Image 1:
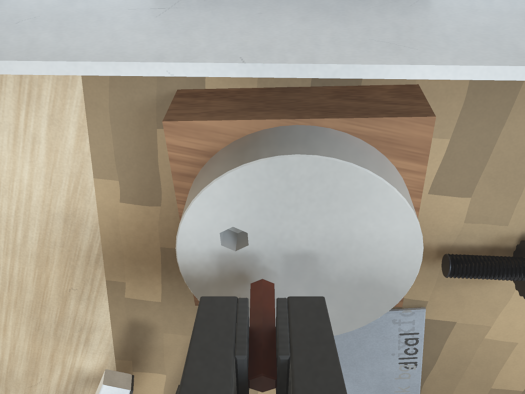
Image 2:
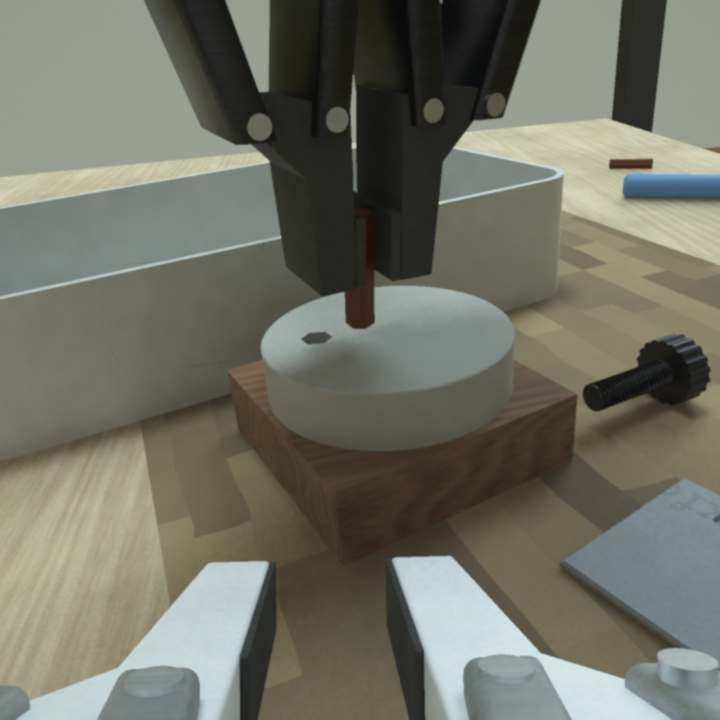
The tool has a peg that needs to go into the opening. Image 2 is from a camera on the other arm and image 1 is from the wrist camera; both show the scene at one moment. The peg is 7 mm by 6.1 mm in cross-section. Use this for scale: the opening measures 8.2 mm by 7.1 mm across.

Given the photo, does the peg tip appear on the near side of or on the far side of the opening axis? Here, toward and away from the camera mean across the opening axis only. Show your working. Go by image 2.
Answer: Image 2: tip at (360, 324), opening at (316, 337)
Image 1: tip at (262, 287), opening at (234, 239)
Let g be the gap along the axis, d the offset away from image 2's camera, and s the offset to the right in image 2
s ≈ 11.0 mm
In image 2 it looks 2.1 mm out along the axis: 0.91 g + 0.42 d - 0.01 s = 2.1
In image 1 it looks 11.1 mm out along the axis: 0.65 g - 0.73 d + 0.19 s = 11.1
Solving: g = 5.8 mm, d = -7.2 mm
Final answer: Near side

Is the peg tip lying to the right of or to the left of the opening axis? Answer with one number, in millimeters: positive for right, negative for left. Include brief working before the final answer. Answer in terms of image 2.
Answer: Tip at (360, 324), opening at (316, 337)
Gap along the axis ≈ 5.8 mm
Pushed straight in, it lands at (362, 345)
Its miss has a component of 44.4 px right
Scale that way ≈ 4.04 px/mm
Offset = 44.4 / 4.04 = 11.0 mm
Final answer: +11.0

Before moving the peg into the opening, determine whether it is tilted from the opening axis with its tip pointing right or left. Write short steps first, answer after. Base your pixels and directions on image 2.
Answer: Tip at (360, 324)
20 mm back along its center line: (358, 243)
If it were straight, that would be at (353, 243)
The difference has a component of 5.2 px right
At about 4.43 px/mm, that's 5.2 / 4.43 = 1.2 mm
Its rear end leans asin(1.2 / 20) = 3° that way, so its tip points left
Final answer: Left

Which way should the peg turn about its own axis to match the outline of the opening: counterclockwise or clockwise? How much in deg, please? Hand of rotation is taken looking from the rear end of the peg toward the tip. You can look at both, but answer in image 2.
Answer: 3 degrees counterclockwise
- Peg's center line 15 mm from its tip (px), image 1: (262, 336)
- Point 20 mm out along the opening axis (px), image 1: (225, 298)
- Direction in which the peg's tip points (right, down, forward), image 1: [0.00, -0.61, 0.79]
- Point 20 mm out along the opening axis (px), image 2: (307, 262)
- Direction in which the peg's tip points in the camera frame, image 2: [0.02, 0.89, 0.47]
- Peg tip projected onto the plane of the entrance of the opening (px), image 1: (263, 271)

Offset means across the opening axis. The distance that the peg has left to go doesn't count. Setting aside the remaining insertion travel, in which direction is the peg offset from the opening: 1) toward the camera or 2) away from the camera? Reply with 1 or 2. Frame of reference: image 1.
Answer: 2

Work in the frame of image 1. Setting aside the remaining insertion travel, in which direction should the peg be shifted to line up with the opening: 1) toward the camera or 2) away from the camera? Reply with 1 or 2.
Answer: 1
